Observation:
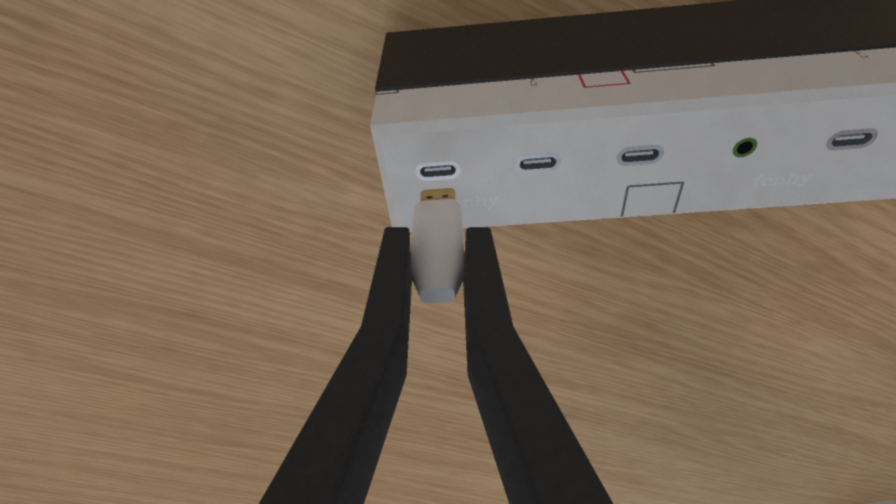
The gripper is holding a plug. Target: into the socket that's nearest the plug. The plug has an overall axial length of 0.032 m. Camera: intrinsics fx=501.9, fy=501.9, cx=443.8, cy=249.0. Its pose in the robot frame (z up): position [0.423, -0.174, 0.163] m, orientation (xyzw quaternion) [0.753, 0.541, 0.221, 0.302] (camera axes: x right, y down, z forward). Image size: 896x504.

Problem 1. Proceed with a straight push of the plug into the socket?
Yes. It's lined up and straight, so push it straight in.
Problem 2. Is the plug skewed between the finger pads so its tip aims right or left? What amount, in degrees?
0.0°
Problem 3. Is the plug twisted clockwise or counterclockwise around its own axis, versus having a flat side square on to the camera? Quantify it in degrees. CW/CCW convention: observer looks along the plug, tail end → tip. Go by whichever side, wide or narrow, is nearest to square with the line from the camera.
5.7° counterclockwise
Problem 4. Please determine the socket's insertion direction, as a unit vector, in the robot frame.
[0.00, 0.00, -1.00]
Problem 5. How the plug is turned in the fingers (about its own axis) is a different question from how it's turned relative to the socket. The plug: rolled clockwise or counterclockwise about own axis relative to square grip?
counterclockwise
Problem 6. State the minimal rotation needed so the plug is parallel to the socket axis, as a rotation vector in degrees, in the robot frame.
[0, 0, 0]
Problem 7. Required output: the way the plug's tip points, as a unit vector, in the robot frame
[0.00, 0.00, -1.00]
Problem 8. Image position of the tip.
(437, 192)
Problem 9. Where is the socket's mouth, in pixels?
(437, 170)
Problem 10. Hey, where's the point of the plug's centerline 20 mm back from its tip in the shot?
(437, 250)
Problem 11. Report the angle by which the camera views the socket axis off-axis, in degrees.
35.1
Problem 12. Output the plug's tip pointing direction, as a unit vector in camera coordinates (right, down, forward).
[-0.01, -0.69, 0.72]
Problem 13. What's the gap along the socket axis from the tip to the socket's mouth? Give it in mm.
8.5 mm
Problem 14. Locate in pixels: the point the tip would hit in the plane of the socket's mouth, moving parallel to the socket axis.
(438, 171)
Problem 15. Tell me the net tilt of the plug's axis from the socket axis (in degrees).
0.1
